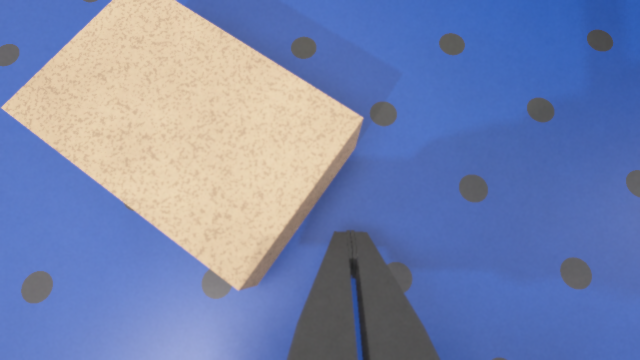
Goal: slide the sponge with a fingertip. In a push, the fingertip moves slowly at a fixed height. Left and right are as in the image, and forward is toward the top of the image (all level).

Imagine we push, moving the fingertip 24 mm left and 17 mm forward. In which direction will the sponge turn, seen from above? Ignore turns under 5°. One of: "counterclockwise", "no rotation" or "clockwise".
no rotation
